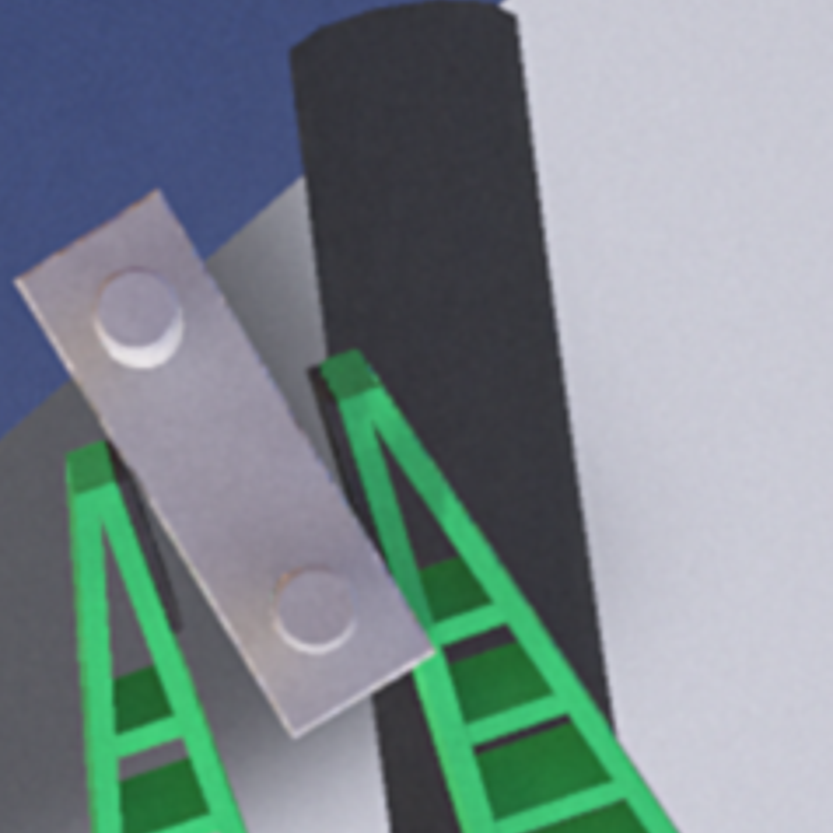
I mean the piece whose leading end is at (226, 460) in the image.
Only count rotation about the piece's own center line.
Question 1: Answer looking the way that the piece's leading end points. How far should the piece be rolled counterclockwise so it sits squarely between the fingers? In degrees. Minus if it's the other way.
12
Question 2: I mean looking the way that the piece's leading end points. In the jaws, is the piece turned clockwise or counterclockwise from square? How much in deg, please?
clockwise, 12 deg
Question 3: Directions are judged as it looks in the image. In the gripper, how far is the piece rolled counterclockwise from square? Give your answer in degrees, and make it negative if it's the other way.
12
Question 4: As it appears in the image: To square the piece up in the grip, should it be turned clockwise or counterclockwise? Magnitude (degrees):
clockwise, 12 deg
